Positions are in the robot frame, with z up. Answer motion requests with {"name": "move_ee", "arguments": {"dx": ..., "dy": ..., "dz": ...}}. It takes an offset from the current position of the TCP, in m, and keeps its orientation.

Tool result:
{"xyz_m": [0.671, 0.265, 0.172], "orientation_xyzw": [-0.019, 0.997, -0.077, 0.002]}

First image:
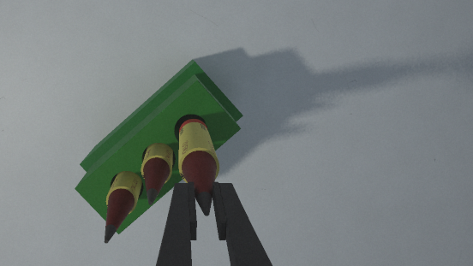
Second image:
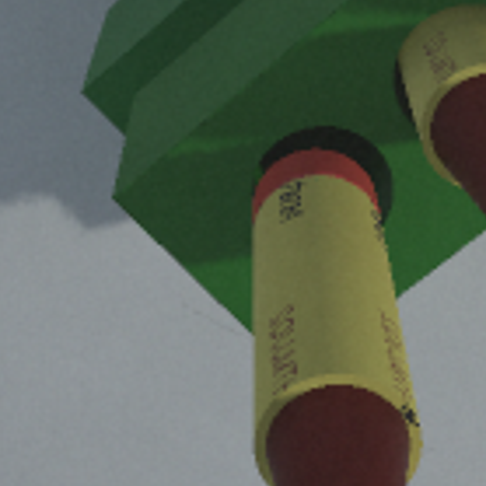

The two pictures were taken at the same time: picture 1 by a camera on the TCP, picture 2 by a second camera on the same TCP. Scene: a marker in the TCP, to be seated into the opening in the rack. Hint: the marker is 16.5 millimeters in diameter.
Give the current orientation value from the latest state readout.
[-0.019, 0.997, -0.077, 0.002]
